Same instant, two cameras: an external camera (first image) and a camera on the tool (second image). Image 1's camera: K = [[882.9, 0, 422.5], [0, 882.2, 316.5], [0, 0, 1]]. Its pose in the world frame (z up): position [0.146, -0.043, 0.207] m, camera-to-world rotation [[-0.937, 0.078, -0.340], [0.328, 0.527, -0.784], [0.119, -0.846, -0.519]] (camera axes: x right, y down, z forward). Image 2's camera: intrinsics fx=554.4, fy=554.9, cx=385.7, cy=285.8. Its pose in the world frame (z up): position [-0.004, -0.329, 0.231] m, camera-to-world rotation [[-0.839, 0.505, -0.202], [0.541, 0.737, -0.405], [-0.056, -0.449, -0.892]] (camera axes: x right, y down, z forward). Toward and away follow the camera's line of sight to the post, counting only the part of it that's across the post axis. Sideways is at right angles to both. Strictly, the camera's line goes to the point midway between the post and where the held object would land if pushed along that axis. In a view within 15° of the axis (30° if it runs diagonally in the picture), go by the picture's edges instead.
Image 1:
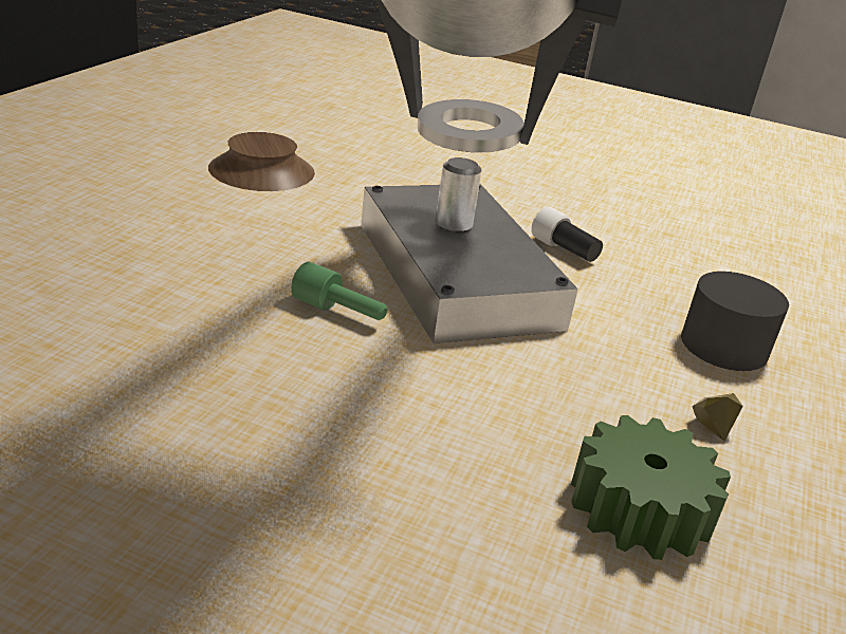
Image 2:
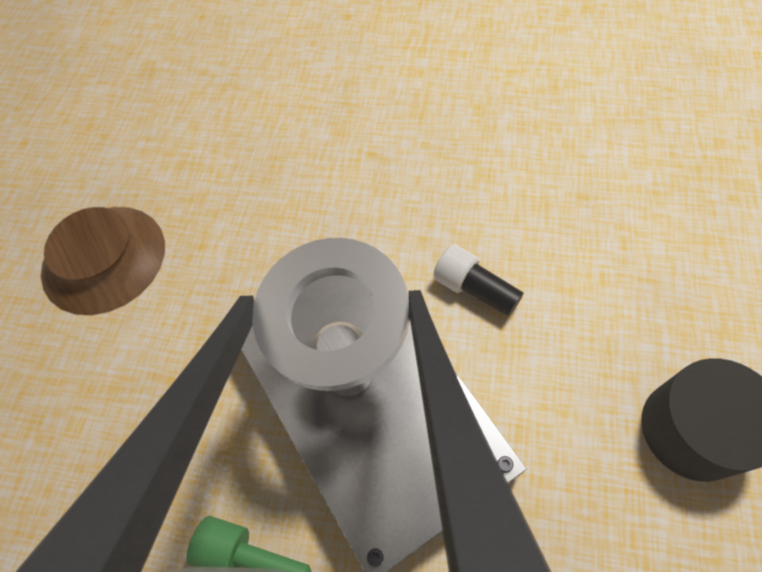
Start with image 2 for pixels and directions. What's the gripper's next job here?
Swing the held object's rear end 3° right and 2° away from the camera, pivoting on its lower end. Shift the held object 4.4 mm towards the camera. Then slide it straight on.
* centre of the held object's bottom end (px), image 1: (469, 131)
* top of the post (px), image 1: (462, 163)
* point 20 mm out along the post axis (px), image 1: (469, 122)
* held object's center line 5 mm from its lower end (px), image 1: (470, 121)
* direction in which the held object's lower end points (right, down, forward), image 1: [-0.06, 0.82, 0.56]
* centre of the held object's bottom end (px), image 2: (333, 314)
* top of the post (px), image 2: (338, 344)
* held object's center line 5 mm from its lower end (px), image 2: (330, 309)
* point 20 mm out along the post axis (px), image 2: (329, 321)
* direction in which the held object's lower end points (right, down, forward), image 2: [0.10, 0.39, 0.91]
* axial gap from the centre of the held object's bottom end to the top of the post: 14.3 mm
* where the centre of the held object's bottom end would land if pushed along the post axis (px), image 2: (339, 331)
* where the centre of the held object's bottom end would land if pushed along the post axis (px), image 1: (465, 160)
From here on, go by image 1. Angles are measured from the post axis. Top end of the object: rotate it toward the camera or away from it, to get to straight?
Away
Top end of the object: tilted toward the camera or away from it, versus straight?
Toward
